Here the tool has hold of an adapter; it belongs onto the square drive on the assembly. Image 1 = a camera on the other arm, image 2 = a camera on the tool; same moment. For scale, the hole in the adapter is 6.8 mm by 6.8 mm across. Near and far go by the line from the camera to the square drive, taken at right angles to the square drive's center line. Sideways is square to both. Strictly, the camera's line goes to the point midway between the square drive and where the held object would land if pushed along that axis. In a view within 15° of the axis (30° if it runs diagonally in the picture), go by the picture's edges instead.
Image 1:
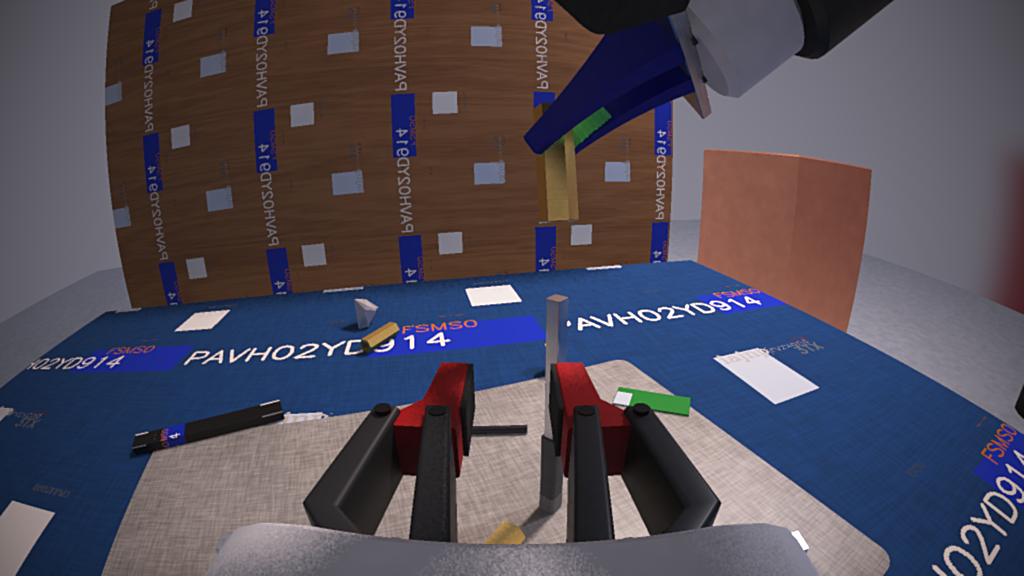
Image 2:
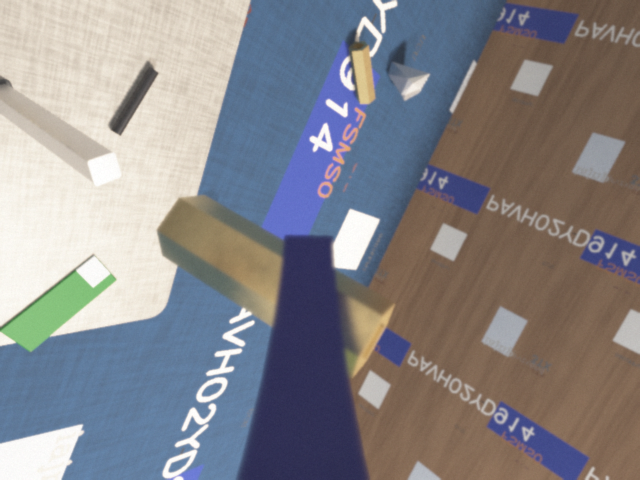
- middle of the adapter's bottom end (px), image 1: (558, 221)
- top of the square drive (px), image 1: (557, 297)
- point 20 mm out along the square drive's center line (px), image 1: (558, 246)
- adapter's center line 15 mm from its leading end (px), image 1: (556, 181)
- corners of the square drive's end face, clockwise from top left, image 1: (545, 298), (555, 294), (568, 297), (559, 301)
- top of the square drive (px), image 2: (105, 169)
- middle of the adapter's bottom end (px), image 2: (182, 224)
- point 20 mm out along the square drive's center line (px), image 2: (152, 202)
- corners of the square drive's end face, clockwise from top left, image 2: (87, 161), (114, 152), (121, 176), (95, 186)
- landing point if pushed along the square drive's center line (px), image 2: (109, 173)
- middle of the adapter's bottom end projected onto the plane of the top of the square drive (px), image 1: (558, 296)
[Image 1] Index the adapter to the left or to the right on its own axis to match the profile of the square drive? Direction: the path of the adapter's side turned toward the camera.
left
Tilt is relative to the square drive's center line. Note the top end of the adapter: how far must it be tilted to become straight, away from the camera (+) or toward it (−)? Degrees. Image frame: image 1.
-13°
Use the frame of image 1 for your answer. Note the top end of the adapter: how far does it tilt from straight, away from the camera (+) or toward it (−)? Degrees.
13°
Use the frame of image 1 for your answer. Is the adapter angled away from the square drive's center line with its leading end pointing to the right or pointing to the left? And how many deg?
3° right
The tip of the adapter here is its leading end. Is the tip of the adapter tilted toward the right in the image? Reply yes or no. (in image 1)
yes
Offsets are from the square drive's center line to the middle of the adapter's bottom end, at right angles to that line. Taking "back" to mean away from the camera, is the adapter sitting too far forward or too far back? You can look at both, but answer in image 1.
too far back
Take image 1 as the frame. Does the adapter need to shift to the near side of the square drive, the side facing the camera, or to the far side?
near
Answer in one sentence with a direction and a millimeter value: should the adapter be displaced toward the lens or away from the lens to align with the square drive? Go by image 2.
It should be displaced 1.5 mm toward the lens.
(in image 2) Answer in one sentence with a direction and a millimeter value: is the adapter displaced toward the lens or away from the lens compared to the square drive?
It is displaced 1.5 mm away from the lens.
